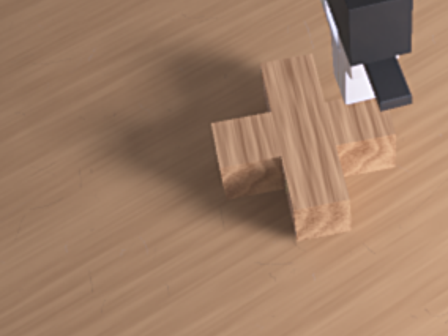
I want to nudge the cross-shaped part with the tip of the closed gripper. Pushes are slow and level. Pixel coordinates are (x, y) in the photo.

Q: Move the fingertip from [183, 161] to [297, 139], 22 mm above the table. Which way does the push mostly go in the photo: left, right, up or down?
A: right

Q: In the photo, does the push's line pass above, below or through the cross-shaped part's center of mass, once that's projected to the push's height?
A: Through it

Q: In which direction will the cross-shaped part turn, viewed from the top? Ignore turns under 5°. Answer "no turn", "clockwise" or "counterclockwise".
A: no turn
